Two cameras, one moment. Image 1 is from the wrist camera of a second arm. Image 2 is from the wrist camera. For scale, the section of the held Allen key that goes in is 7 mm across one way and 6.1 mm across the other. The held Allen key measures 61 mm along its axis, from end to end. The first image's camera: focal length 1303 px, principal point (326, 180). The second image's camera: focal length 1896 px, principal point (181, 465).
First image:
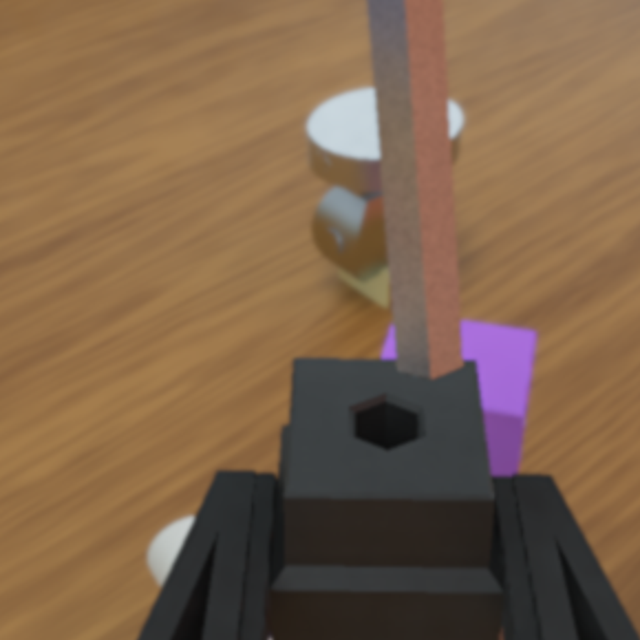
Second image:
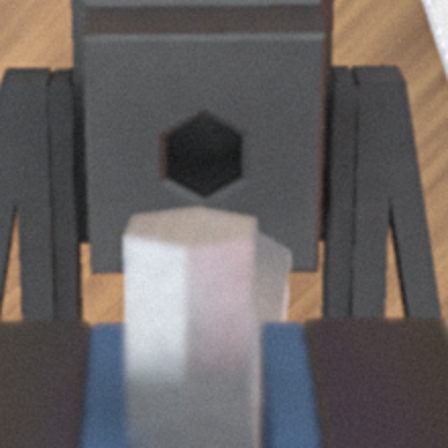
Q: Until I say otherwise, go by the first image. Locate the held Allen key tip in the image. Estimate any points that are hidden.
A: (429, 361)
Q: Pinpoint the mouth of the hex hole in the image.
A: (386, 421)
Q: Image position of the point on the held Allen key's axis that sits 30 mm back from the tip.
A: (408, 58)
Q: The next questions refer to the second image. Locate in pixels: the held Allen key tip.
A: (251, 268)
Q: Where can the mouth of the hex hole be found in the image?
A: (204, 159)
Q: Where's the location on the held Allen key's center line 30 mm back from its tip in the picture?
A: (226, 406)
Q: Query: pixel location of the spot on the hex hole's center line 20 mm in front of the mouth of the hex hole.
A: (208, 248)
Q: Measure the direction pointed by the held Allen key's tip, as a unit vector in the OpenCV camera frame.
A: [0.09, -0.40, 0.91]
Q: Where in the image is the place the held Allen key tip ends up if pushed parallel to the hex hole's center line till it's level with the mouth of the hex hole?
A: (246, 215)
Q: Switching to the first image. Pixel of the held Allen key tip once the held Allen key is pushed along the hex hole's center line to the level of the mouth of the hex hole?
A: (424, 456)
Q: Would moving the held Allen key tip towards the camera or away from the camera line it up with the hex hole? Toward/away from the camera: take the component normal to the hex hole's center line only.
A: away
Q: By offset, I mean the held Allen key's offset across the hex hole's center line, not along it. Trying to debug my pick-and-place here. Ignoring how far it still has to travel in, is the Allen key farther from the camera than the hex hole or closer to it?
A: Closer
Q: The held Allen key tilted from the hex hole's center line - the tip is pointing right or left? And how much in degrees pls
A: right, 6°
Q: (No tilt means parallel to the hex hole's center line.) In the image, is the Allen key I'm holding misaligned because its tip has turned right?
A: Yes
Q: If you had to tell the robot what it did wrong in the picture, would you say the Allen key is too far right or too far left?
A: I'd say it's too far right.
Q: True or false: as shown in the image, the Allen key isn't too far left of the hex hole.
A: True
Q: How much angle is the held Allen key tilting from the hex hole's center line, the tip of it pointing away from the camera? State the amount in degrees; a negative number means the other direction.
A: -5
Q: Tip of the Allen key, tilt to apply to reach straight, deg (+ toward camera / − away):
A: -5°
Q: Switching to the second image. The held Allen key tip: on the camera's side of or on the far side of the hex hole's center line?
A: far side
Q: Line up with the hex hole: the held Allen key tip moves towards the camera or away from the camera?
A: towards
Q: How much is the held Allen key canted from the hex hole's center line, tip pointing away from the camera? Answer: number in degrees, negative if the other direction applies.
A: 6
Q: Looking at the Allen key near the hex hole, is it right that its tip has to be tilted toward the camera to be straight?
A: Yes
